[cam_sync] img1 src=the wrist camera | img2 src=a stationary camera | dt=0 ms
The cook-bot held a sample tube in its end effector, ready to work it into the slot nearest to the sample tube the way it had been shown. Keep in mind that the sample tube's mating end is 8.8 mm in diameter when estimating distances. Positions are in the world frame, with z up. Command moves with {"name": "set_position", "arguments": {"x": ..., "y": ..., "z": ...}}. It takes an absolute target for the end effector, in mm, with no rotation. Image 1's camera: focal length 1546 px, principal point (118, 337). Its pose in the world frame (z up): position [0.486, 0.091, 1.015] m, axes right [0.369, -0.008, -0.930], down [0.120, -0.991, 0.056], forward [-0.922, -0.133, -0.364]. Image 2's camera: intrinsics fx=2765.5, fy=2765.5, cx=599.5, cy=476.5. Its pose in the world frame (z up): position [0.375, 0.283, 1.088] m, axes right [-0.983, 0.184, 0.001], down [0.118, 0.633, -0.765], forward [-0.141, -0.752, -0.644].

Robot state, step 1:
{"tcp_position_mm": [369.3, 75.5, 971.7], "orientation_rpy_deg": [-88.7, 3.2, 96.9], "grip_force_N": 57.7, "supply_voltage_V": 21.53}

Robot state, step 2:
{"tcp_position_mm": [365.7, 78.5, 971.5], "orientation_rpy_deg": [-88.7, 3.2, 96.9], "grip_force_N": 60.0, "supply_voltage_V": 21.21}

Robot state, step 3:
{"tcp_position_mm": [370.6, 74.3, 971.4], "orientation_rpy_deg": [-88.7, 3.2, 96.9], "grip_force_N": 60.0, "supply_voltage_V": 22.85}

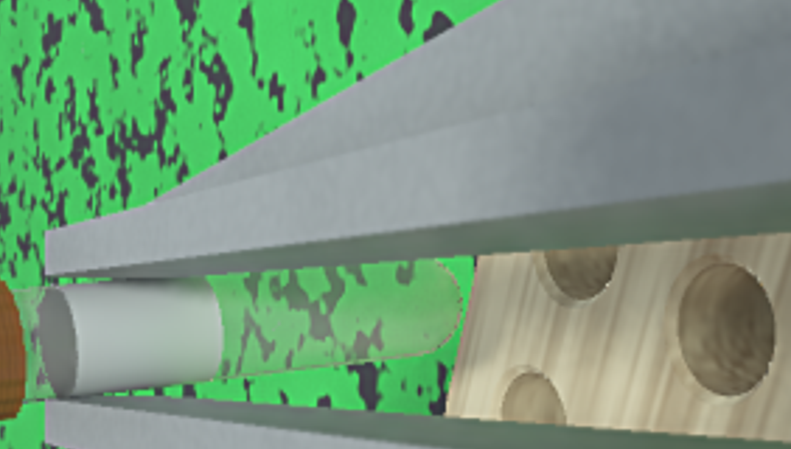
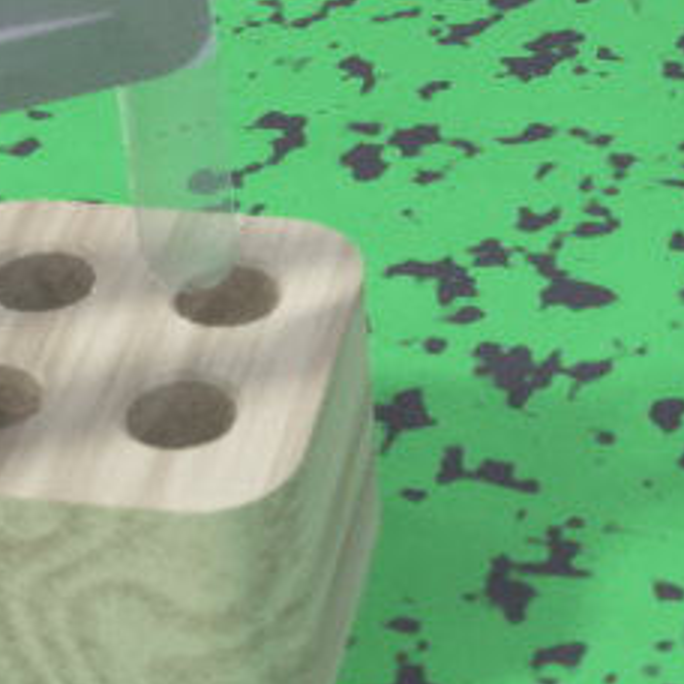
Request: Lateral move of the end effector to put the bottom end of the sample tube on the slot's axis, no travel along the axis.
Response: {"name": "set_position", "arguments": {"x": 373.1, "y": 79.2, "z": 971.4}}
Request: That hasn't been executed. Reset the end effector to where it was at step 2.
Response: {"name": "set_position", "arguments": {"x": 365.7, "y": 78.5, "z": 971.5}}
